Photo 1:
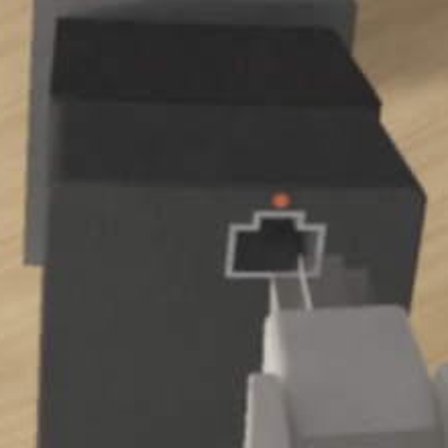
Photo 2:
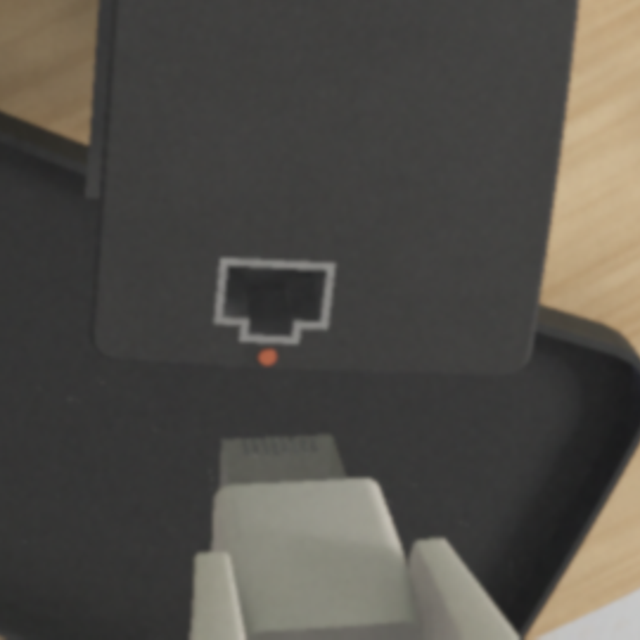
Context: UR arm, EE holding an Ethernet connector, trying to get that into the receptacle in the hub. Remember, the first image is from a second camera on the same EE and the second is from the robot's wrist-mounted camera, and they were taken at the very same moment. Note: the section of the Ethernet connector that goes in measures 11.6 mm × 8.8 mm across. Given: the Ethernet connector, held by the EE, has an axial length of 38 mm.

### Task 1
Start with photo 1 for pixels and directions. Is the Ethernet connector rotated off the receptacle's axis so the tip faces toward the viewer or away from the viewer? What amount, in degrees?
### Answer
away, 1°

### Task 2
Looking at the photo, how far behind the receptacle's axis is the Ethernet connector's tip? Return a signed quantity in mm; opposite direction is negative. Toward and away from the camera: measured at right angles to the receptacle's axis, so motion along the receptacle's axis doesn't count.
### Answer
-8

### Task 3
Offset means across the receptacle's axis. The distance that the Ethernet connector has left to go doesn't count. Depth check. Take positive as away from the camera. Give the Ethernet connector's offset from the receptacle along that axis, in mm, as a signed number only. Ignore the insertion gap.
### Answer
-8

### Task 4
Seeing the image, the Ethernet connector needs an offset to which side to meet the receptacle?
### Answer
The left

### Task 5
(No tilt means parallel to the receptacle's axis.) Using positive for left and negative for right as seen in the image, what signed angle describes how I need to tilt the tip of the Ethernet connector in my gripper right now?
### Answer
3°

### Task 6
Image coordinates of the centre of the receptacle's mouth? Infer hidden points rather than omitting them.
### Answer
(275, 251)

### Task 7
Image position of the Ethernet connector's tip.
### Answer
(318, 292)

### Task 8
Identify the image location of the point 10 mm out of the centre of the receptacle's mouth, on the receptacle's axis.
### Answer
(286, 284)

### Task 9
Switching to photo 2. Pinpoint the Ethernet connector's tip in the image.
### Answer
(275, 462)

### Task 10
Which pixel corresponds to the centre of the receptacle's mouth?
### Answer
(274, 294)

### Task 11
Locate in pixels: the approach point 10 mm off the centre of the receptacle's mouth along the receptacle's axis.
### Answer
(279, 327)

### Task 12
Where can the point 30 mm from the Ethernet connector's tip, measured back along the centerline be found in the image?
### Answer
(315, 628)

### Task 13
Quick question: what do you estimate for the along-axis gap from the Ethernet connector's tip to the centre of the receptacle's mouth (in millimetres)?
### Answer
27 mm

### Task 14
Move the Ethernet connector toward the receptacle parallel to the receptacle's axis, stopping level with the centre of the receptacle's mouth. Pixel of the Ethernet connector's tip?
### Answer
(263, 356)

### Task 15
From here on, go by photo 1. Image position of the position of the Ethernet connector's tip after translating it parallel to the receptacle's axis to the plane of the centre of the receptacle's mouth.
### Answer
(284, 200)
